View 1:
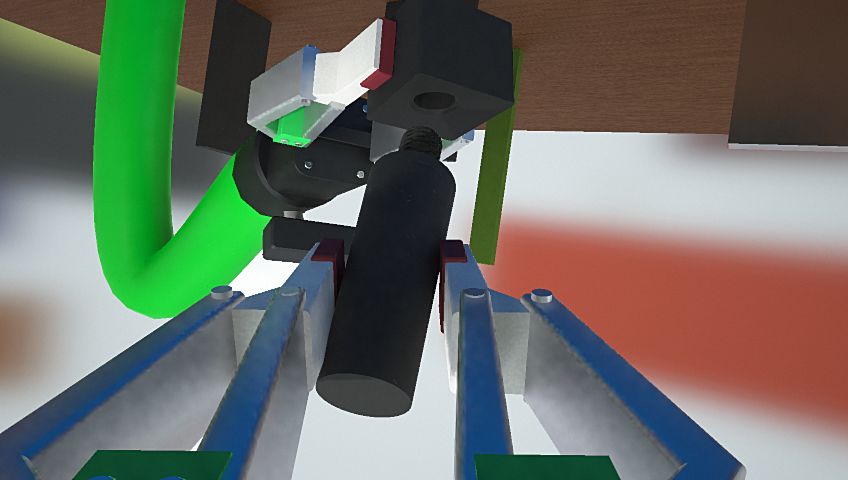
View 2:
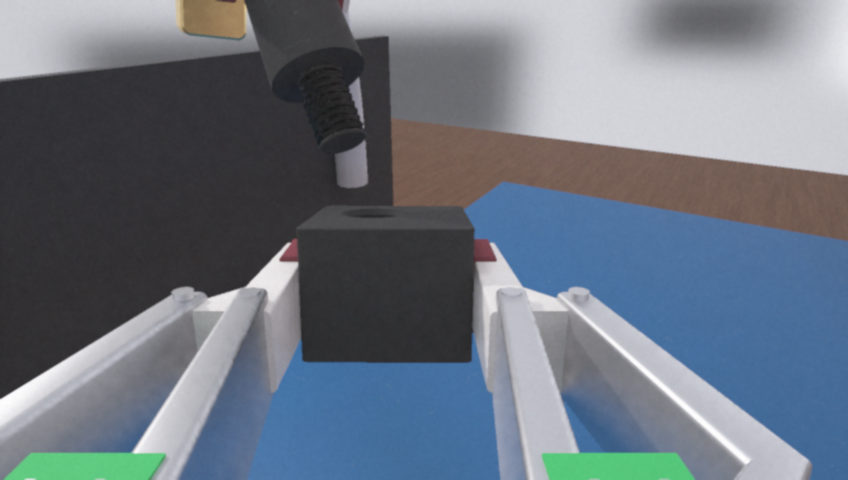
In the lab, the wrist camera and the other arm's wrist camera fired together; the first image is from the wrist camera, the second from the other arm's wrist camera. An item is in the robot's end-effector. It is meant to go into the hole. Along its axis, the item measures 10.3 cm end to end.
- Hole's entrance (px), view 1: (434, 104)
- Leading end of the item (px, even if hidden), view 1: (422, 141)
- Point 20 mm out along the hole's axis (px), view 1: (434, 150)
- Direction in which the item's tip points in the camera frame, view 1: [0.15, -0.75, 0.64]
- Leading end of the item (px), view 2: (344, 143)
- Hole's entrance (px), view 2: (374, 213)
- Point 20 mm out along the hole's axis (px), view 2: (373, 147)
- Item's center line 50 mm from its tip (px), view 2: (293, 8)
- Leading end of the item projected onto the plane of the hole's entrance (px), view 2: (345, 209)
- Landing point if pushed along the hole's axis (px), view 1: (422, 90)
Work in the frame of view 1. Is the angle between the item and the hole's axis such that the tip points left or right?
Right
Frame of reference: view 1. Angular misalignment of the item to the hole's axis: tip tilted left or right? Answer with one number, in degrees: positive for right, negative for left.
8
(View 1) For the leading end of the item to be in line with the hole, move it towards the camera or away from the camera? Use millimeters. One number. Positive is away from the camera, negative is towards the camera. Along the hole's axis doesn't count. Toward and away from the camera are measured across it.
10.9
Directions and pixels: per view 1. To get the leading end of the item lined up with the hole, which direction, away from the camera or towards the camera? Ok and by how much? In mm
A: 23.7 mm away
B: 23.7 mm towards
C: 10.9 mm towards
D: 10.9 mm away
D
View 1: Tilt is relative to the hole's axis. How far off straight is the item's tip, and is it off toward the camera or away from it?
28°, away from the camera
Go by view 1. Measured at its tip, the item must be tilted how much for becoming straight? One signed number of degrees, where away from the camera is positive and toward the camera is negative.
-28°
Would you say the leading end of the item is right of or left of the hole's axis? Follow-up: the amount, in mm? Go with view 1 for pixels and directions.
Left, 4.7 mm
